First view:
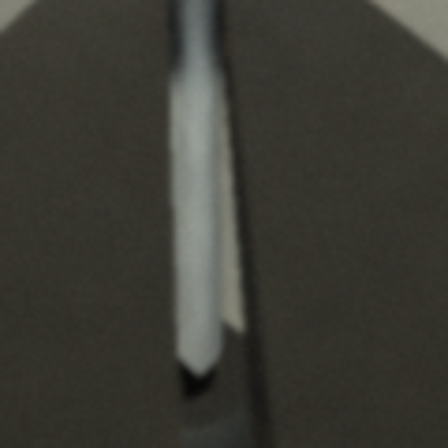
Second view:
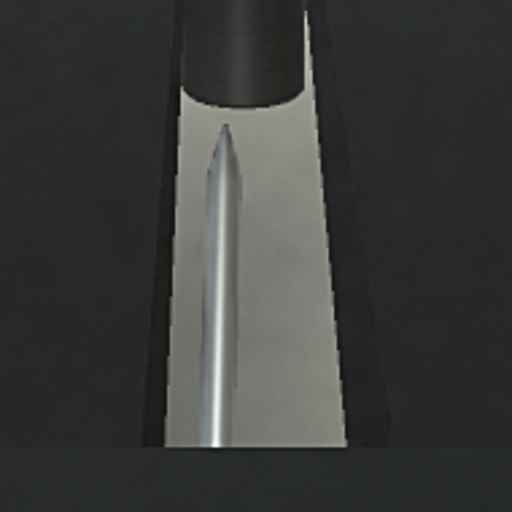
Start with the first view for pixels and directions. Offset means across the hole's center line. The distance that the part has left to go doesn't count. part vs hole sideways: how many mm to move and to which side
1 mm, left
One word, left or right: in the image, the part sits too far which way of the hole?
right
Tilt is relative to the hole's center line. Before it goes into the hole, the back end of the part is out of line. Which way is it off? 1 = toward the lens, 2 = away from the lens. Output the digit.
1
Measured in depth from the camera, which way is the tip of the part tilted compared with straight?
Away from the camera
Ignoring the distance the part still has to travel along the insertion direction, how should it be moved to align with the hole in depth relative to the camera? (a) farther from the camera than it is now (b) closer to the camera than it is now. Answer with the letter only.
a
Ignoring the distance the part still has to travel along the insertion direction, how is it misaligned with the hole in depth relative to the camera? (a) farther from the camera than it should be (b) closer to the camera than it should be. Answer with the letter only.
b
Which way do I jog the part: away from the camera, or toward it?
away
